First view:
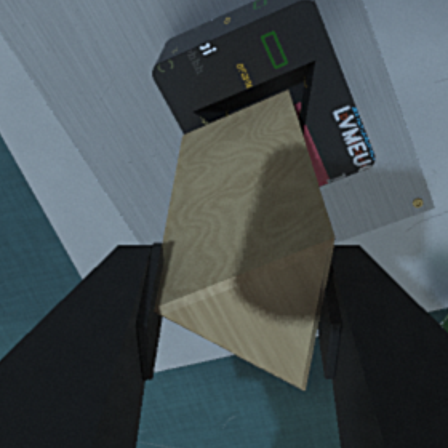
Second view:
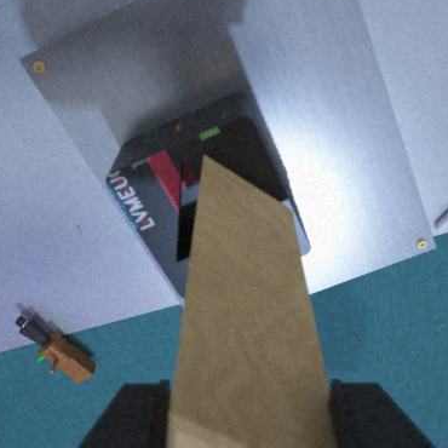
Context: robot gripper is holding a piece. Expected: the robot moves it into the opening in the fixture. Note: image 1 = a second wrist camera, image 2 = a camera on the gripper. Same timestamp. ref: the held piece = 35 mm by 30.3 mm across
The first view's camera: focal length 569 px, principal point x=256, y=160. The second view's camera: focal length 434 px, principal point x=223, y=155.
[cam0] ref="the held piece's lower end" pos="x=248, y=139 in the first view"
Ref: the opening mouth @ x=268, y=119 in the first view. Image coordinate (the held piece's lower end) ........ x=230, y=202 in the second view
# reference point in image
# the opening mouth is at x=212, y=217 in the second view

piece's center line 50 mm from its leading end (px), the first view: x=255, y=223
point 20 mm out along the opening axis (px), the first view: x=269, y=148
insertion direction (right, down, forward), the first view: [0.00, -0.47, 0.88]
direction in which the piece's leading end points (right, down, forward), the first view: [-0.05, -0.42, 0.91]
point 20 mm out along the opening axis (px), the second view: x=212, y=253
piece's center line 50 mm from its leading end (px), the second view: x=229, y=324
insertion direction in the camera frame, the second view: [-0.02, -0.41, 0.91]
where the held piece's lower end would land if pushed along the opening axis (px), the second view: x=230, y=200
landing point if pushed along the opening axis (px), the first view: x=248, y=137
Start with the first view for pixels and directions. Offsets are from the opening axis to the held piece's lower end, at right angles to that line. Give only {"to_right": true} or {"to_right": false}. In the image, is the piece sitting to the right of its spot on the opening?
{"to_right": false}
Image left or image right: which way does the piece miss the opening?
Image left
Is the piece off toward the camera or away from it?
away
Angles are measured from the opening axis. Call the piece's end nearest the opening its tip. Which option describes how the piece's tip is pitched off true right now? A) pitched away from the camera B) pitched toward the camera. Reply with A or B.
A
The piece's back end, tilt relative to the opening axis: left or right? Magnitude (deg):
right, 3°
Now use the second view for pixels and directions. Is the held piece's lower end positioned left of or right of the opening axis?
right
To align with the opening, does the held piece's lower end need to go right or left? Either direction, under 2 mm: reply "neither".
left
